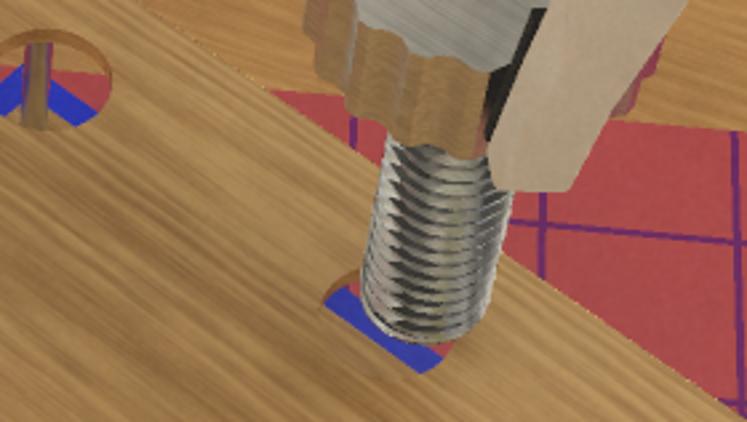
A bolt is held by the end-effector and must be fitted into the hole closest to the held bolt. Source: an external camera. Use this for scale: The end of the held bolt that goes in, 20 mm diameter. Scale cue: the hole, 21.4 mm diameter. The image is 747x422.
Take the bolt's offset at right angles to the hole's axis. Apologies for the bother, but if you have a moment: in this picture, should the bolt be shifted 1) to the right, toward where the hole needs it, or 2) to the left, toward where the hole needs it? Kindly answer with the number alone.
2

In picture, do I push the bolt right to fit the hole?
No

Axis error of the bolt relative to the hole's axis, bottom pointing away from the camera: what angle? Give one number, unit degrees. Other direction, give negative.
-1

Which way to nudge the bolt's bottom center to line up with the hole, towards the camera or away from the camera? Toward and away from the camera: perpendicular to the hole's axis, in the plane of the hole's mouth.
Towards

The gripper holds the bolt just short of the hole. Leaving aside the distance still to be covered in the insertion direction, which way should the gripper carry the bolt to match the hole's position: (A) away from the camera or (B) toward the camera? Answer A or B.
B

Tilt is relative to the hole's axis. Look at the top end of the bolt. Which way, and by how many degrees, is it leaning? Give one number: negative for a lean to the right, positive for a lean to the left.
+3°

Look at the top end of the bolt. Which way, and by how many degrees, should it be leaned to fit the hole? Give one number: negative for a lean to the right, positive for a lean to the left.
-3°

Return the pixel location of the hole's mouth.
[387, 321]

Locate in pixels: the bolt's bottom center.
[422, 297]

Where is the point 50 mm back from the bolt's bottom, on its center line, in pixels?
[468, 80]

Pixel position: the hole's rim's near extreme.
[371, 376]

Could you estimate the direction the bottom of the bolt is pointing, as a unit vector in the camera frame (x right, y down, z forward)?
[0.07, 0.51, 0.86]

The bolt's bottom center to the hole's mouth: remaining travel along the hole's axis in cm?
0.47 cm

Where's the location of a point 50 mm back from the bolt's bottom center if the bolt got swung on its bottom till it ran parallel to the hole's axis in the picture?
[483, 90]

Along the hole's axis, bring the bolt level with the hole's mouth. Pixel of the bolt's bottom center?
[417, 314]

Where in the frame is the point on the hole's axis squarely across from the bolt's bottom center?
[392, 304]
